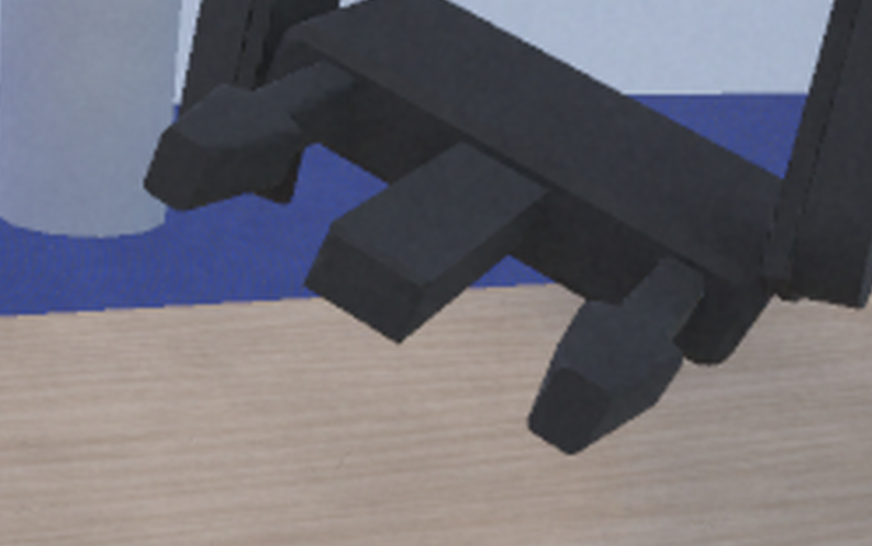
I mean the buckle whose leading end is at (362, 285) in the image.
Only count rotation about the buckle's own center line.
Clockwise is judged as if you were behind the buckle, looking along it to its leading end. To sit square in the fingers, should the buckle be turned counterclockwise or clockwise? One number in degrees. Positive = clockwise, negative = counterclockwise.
20
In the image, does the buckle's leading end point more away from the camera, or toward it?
Toward
